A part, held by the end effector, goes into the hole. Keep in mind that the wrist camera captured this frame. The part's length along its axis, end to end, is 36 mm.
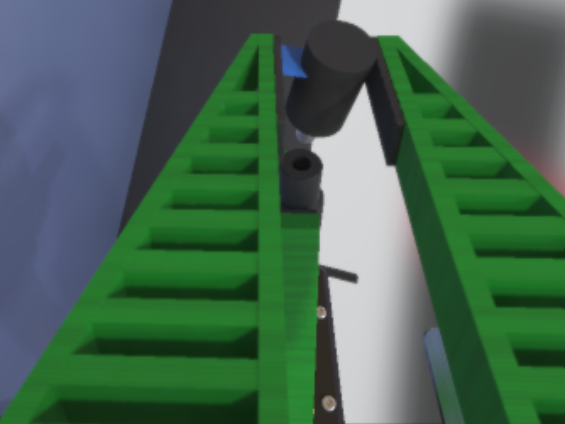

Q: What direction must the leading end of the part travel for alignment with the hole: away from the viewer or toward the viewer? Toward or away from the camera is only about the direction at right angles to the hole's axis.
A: away
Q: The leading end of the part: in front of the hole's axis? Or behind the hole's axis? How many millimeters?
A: 1.9 mm in front
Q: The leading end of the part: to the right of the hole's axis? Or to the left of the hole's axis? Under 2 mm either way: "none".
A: none
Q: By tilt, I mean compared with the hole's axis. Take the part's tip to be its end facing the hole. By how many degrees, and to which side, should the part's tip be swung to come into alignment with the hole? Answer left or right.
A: 10 degrees, right
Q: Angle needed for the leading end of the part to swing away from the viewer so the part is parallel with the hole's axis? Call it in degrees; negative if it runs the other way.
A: -11
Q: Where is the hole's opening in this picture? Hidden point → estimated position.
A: (301, 163)
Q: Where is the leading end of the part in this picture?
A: (305, 135)
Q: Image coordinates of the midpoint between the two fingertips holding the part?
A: (322, 55)
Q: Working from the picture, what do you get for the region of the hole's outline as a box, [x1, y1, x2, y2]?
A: [291, 156, 311, 170]
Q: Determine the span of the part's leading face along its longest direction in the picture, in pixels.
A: 20
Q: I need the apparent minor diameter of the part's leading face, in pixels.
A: 16
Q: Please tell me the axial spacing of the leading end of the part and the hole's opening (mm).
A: 12.6
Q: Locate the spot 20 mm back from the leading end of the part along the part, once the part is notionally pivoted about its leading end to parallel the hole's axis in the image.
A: (310, 76)
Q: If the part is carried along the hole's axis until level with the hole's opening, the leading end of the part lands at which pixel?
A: (302, 168)
